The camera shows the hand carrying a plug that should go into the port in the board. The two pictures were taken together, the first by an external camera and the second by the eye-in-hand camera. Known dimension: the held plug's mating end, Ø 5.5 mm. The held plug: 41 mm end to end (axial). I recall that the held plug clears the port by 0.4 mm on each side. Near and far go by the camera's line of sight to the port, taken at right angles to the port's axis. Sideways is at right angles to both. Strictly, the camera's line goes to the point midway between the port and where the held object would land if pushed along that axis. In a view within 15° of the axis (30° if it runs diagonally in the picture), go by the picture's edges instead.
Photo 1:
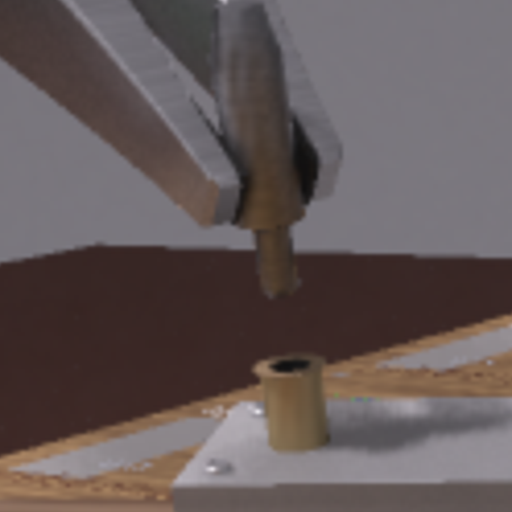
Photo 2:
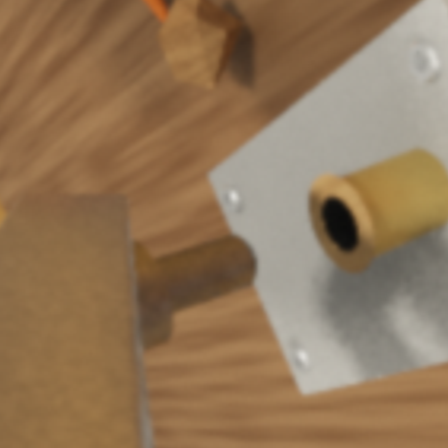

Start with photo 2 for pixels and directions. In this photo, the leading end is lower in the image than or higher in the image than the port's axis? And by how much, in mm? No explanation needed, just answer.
0 mm
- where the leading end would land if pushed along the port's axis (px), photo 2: x=338, y=221
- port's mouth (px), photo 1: x=290, y=366
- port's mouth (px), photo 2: x=340, y=224
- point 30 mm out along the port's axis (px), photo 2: x=71, y=326
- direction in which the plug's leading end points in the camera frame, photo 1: [0.10, 0.86, 0.49]
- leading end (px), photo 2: x=247, y=258
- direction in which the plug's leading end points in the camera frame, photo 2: [0.84, -0.16, 0.53]
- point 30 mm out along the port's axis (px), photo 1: x=264, y=163
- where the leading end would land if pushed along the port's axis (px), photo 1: x=290, y=366
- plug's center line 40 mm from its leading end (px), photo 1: x=239, y=12
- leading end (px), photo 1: x=281, y=293
